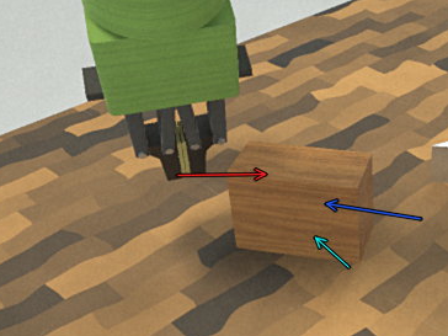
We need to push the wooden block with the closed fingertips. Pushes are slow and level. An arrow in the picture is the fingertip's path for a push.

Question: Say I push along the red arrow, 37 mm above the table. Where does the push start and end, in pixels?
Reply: From (177, 175) to (265, 174)

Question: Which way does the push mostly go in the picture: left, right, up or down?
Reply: right

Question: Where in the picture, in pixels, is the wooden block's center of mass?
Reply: (303, 201)

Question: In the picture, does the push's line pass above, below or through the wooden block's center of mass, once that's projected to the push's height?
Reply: Above it

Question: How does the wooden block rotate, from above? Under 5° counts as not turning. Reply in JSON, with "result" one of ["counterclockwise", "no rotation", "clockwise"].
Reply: {"result": "clockwise"}
